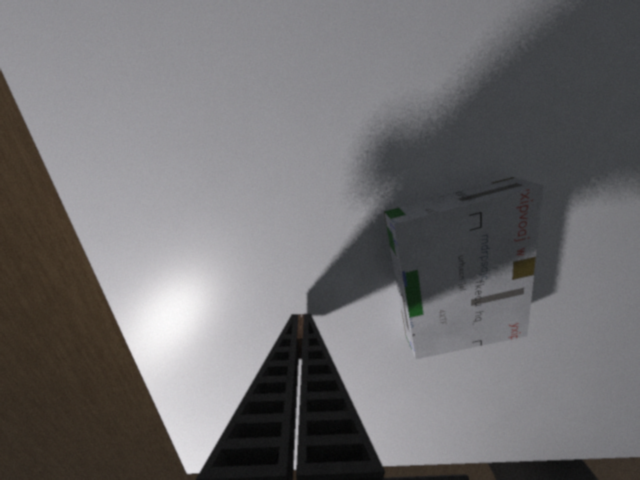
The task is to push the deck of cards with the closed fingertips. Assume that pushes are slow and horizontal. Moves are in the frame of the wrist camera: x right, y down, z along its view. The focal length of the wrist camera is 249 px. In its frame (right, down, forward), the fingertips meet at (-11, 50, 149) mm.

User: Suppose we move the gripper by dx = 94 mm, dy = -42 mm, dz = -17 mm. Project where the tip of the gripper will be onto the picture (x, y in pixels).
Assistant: (476, 254)

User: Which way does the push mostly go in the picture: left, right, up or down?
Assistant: right

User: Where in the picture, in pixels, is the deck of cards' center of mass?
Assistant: (459, 277)

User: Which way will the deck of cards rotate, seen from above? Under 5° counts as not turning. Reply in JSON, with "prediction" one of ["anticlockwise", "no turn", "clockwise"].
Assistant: {"prediction": "clockwise"}
